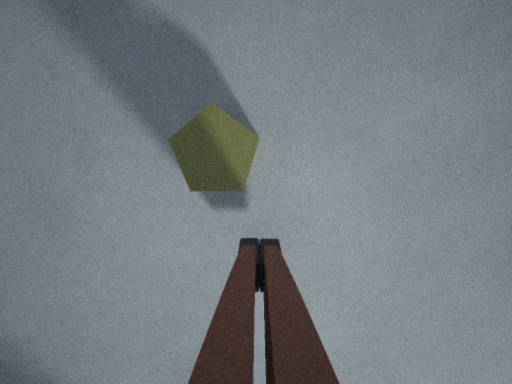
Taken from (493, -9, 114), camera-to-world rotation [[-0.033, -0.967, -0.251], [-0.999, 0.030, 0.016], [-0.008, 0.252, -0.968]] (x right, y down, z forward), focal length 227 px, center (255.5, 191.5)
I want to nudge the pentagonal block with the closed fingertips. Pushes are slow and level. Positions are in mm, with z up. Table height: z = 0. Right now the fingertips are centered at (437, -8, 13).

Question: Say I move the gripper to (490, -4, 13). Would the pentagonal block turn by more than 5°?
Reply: Yes.

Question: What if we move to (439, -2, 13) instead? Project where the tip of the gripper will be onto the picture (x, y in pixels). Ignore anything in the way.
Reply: (246, 246)

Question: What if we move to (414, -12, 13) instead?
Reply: (266, 291)
